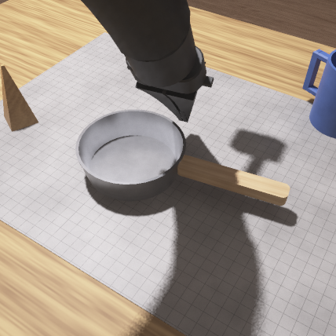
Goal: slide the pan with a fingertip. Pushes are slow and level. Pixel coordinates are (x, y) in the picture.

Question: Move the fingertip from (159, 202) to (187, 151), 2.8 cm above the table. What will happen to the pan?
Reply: It slides, and turns counterclockwise by about 25° (seen from above).
